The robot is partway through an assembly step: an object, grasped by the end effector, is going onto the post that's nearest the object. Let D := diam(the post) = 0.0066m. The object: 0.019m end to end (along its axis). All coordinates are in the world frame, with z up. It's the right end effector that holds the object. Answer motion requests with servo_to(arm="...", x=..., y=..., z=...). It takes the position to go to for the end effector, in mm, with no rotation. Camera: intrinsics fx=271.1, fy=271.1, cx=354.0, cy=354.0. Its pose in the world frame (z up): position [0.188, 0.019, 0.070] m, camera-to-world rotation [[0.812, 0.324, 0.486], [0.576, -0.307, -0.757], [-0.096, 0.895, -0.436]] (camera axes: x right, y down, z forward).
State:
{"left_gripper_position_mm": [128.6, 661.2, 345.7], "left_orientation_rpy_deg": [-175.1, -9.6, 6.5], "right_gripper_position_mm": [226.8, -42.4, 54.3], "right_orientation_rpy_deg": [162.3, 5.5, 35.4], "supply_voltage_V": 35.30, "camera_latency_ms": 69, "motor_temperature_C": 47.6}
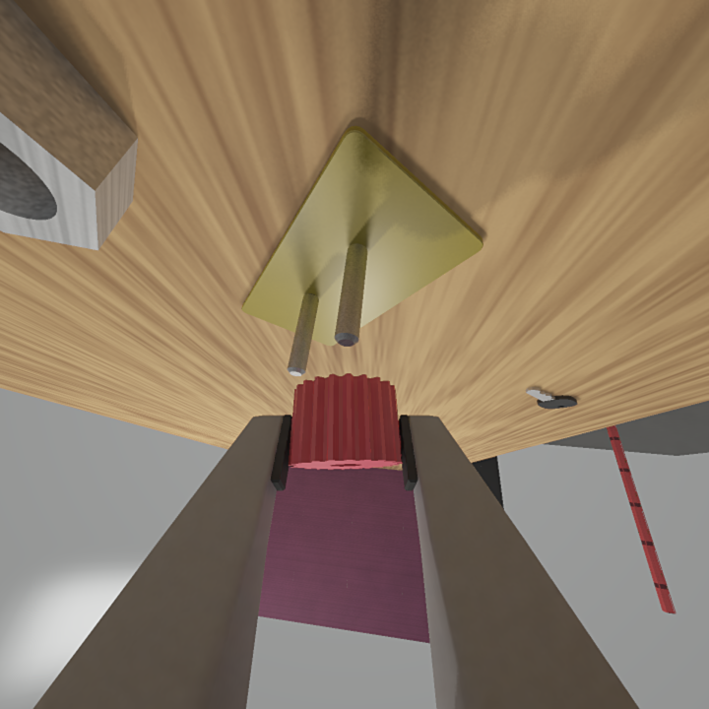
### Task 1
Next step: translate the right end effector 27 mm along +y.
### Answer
servo_to(arm="right", x=226.8, y=-15.4, z=54.3)

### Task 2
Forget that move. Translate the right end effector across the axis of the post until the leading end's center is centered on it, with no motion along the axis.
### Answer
servo_to(arm="right", x=220.7, y=-35.0, z=54.3)
